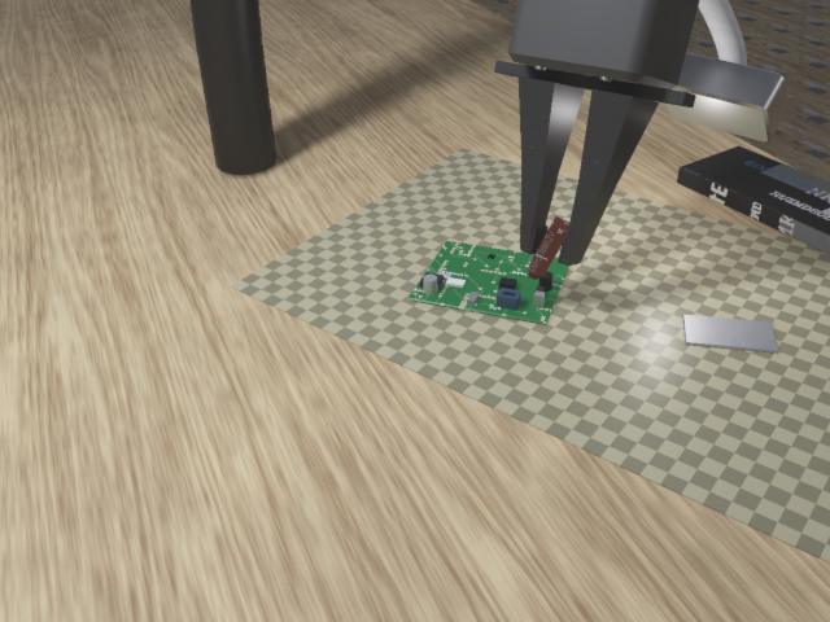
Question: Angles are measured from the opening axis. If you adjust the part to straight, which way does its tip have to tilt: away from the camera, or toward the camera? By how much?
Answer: Toward the camera, 8 degrees
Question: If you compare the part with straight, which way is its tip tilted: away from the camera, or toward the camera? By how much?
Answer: Away from the camera, 8 degrees
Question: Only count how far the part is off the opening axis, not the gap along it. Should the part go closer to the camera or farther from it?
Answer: Closer
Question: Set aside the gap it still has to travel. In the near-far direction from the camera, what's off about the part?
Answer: It's too far from the camera.
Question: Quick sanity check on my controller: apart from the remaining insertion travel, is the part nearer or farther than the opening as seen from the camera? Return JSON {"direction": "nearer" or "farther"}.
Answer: {"direction": "farther"}
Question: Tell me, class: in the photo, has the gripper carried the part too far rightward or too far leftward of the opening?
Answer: It has carried it too far rightward.
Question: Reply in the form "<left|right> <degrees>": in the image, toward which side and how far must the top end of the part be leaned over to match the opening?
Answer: left 20
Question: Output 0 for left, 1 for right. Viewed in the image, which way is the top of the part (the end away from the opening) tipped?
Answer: 1
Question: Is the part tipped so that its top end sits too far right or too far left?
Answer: right
